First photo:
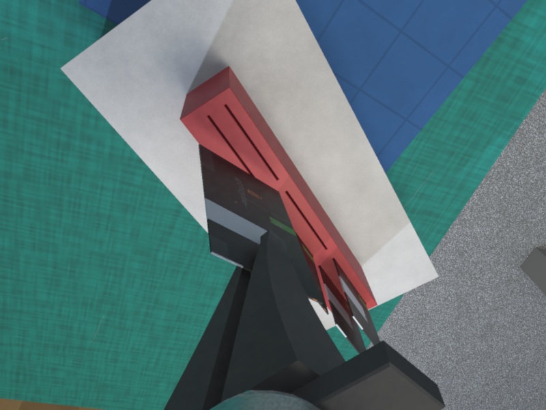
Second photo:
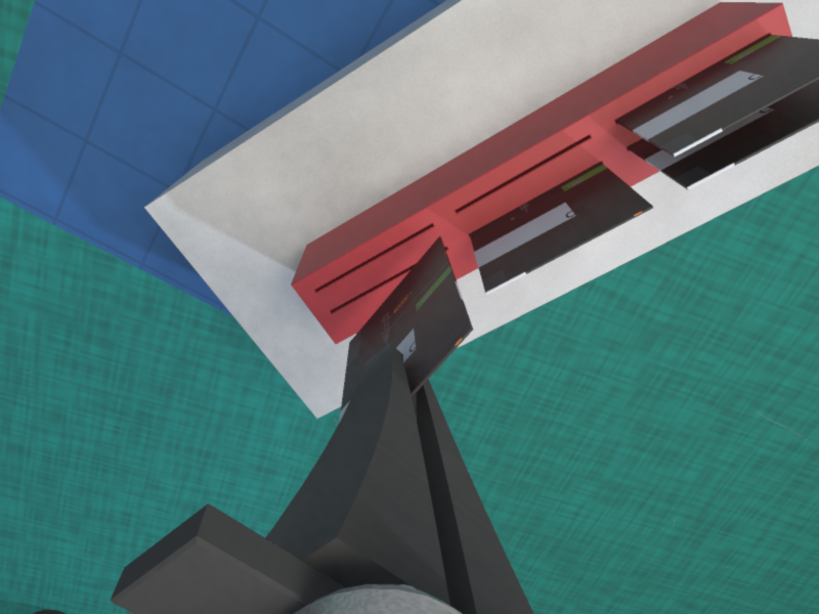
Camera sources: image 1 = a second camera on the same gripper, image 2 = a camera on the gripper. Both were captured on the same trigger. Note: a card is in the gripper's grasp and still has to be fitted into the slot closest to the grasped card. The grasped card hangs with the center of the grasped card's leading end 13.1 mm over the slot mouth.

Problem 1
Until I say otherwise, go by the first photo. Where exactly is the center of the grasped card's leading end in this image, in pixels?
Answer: (240, 169)
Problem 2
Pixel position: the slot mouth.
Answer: (236, 154)
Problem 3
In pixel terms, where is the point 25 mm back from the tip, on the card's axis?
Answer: (247, 193)
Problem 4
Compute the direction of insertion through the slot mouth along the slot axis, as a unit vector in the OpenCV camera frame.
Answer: [-0.09, -0.53, 0.84]
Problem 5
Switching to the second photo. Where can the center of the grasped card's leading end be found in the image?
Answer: (393, 291)
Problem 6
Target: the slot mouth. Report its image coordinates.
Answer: (387, 281)
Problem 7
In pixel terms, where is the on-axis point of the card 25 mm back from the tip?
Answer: (395, 315)
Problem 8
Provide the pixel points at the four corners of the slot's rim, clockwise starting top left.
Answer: (331, 310), (444, 248), (445, 250), (333, 312)
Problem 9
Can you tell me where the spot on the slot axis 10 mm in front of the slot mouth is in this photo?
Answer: (386, 292)
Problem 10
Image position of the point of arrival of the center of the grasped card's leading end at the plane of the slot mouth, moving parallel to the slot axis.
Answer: (394, 277)
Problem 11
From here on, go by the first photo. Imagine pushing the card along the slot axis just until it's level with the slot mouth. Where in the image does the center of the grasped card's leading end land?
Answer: (240, 158)
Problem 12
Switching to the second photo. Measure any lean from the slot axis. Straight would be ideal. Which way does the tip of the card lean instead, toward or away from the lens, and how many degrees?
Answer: Away from the lens, 6°
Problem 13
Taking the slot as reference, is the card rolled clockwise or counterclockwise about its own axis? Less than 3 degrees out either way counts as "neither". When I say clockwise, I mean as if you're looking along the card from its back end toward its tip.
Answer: counterclockwise
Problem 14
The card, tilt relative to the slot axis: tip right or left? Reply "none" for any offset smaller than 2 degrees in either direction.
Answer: none
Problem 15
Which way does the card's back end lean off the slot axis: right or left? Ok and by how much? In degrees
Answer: 2 degrees right
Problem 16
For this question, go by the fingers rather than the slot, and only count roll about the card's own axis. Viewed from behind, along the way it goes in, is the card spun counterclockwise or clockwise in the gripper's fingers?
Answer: counterclockwise
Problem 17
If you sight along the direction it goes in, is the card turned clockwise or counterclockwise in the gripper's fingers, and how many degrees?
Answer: Counterclockwise, 7 degrees
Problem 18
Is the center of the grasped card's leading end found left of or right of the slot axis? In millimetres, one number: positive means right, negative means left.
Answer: 2.8
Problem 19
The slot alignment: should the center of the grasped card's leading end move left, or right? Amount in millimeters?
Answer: 2.8 mm left
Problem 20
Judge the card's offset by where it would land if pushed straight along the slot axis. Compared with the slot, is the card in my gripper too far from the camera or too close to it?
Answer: It's too close to the camera.
